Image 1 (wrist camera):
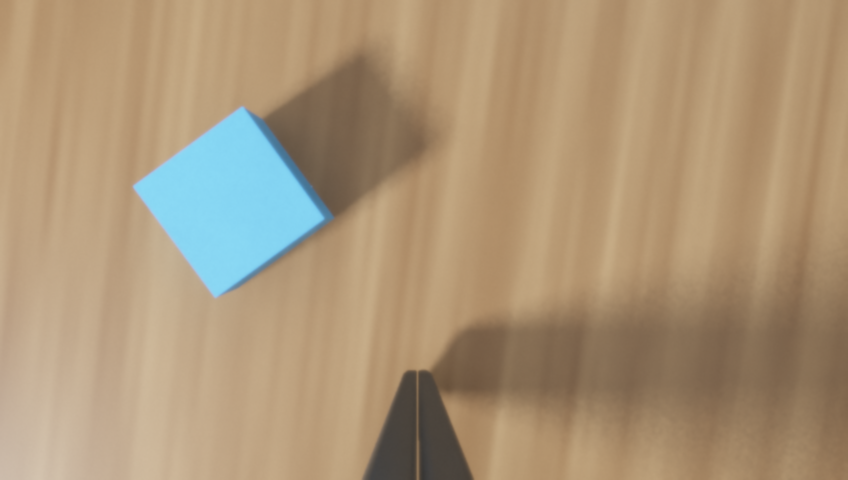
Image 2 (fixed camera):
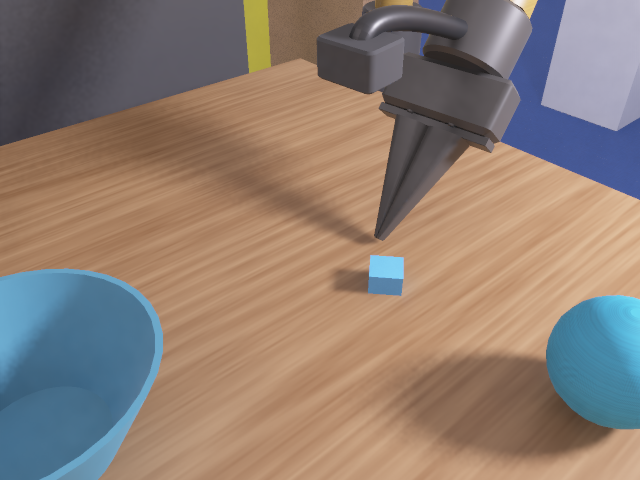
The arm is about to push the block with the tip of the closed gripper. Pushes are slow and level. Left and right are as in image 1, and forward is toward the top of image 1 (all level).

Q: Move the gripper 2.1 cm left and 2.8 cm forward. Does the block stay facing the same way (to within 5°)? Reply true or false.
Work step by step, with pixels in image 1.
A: The push goes from (417, 382) to (295, 223).
In image 1, it goes mostly up.
The center of mass is at (239, 203). Projected to the push's height, it's at (244, 203).
The push's line passes right of the center of mass.
Pushing up, right of the center of mass, turns it counterclockwise.
Answer: false
